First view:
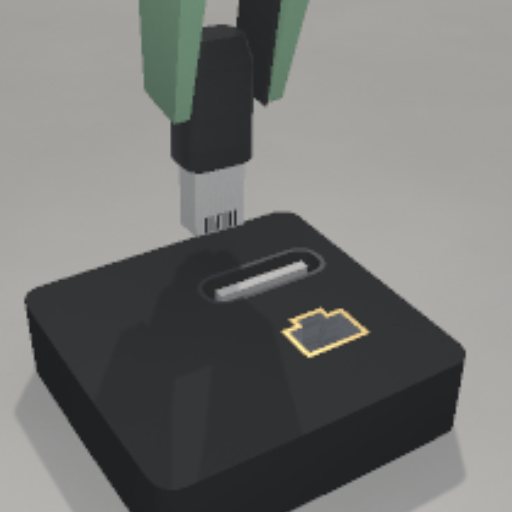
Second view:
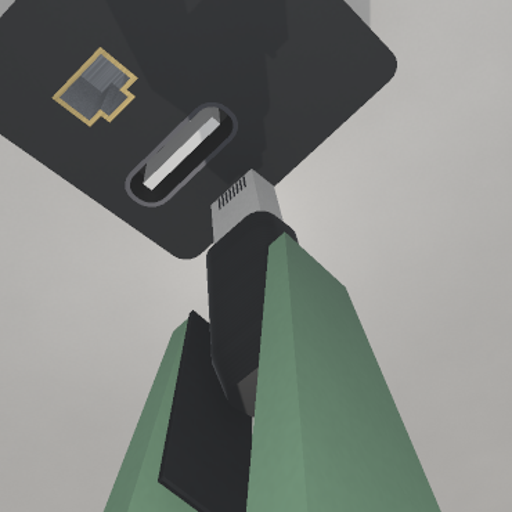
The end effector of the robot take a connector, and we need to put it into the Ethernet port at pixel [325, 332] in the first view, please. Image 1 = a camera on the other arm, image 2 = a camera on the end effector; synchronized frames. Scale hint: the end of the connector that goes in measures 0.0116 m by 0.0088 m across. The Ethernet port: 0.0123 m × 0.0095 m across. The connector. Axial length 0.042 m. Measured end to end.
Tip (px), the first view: (212, 224)
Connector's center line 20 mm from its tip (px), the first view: (211, 136)
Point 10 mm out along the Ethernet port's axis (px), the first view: (328, 289)
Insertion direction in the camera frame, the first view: [-0.07, 0.84, 0.54]
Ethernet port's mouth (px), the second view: (95, 87)
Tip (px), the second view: (242, 194)
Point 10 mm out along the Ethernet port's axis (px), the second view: (84, 108)
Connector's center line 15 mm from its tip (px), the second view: (251, 246)
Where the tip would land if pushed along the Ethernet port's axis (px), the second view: (239, 177)
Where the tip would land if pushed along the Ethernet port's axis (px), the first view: (213, 251)
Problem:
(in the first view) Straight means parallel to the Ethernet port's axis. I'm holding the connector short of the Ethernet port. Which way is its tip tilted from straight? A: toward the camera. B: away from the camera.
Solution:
A
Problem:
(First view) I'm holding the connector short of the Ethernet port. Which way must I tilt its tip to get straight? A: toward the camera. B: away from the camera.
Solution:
B
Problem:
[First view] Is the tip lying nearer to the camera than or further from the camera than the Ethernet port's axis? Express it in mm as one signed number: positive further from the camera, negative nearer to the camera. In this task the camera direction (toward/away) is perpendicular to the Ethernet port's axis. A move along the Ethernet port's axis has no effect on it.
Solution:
27
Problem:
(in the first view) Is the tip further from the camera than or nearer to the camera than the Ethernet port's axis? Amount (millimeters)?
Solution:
27 mm further
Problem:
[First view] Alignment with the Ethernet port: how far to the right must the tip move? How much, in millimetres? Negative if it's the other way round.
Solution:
23
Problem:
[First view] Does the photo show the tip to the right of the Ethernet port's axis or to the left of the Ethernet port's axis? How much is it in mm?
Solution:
23 mm left
